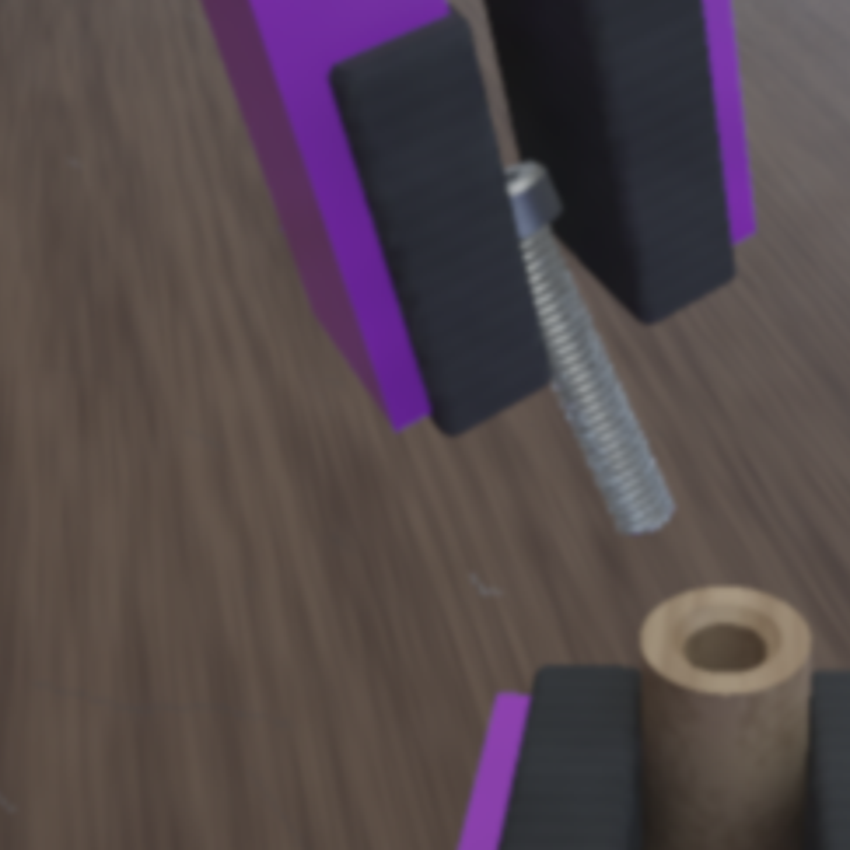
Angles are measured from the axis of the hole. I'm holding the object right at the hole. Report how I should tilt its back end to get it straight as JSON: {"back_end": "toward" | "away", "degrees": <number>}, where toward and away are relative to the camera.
{"back_end": "toward", "degrees": 1.5}

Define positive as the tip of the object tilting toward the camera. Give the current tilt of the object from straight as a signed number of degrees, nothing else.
1.5

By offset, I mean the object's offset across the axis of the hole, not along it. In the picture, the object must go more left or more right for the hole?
More right

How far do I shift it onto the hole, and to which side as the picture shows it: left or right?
5.1 mm to the right

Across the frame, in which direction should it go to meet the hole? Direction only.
right

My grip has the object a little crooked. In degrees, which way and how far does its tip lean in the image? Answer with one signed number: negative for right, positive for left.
-22.2°

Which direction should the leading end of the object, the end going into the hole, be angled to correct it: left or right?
left

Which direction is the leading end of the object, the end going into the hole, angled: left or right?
right

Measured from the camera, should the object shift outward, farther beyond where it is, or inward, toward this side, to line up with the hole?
Inward

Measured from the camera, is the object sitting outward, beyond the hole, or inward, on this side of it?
Outward
